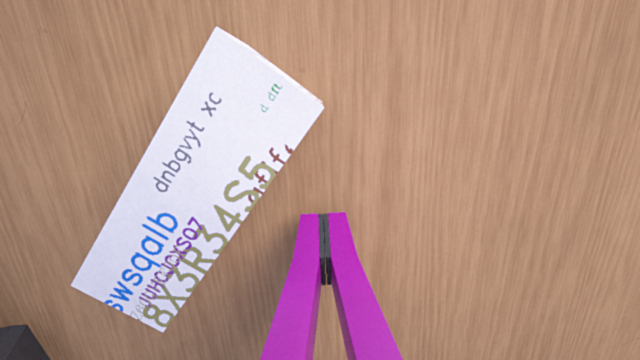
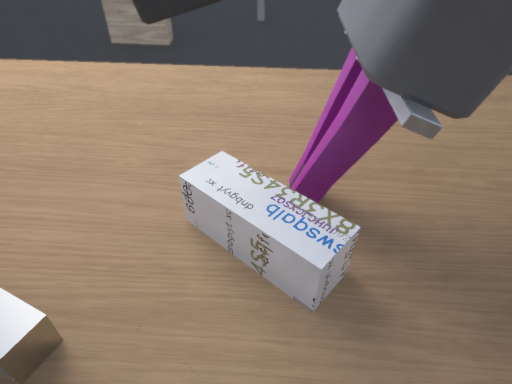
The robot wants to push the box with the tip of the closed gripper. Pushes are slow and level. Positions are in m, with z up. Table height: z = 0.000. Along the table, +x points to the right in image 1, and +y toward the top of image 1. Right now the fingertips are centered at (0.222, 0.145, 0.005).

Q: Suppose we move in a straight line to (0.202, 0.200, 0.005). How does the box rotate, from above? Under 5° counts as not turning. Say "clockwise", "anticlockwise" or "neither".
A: anticlockwise

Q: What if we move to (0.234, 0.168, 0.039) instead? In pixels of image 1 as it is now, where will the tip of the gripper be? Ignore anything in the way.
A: (374, 211)

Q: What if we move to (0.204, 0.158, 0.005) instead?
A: (275, 198)

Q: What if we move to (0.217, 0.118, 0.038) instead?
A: (310, 355)
